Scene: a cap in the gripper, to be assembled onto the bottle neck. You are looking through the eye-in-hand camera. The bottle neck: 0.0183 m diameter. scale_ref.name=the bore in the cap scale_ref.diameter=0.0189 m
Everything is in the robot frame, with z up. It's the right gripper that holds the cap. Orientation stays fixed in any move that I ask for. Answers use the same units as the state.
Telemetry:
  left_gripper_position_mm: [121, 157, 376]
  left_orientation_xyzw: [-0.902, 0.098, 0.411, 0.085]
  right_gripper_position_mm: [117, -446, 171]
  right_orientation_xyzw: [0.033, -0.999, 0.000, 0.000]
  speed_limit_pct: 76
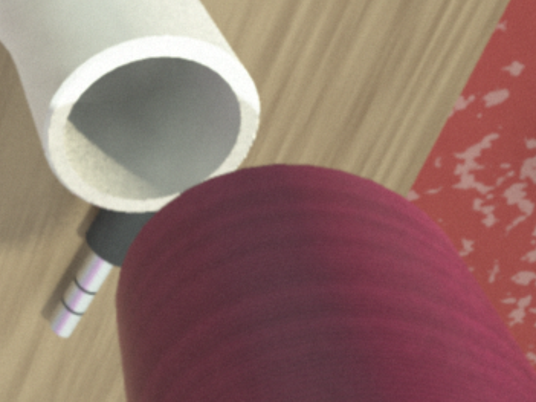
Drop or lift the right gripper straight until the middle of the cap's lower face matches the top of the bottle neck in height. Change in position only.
[0, 0, -18]

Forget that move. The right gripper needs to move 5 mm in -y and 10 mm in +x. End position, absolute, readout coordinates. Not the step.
[127, -451, 171]

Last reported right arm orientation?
[0.033, -0.999, 0.000, 0.000]
